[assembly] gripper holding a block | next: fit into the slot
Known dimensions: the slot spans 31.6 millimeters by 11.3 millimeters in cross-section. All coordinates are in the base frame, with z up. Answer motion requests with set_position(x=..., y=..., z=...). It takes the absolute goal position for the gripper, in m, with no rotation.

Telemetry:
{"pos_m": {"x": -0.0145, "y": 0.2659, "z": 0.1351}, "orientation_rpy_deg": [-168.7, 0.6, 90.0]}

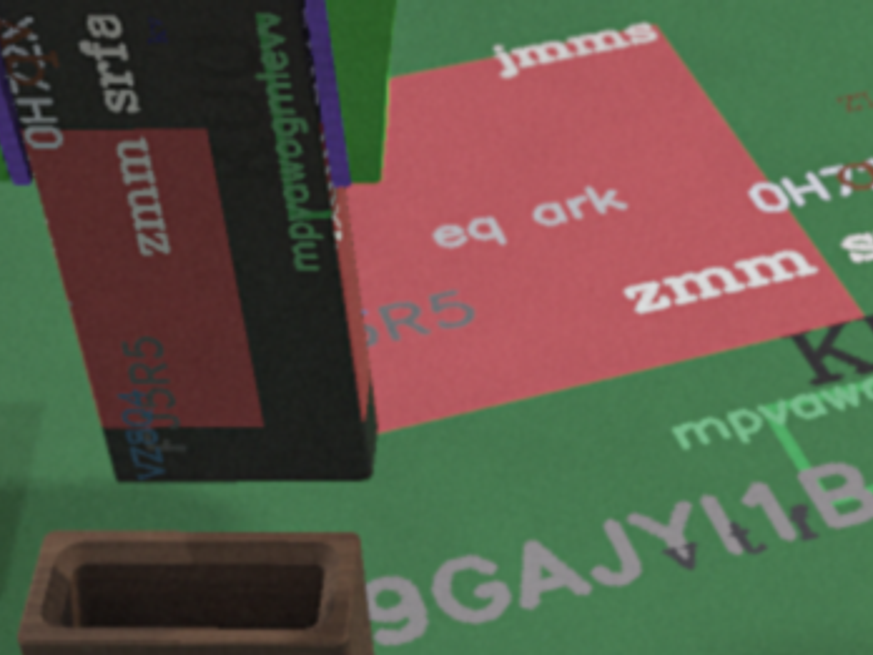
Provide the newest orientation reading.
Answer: [-168.7, 0.6, 90.0]
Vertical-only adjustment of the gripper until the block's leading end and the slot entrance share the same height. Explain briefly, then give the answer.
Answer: Now at {"x": -0.0145, "y": 0.2659, "z": 0.1351}
Move by {"x": 0.0000, "y": 0.0000, "z": -0.0151}
x: -0.0145 + 0.0000 = -0.0145
y: 0.2659 + 0.0000 = 0.2659
z: 0.1351 - 0.0151 = 0.1200
Answer: set_position(x=-0.0145, y=0.2659, z=0.1200)
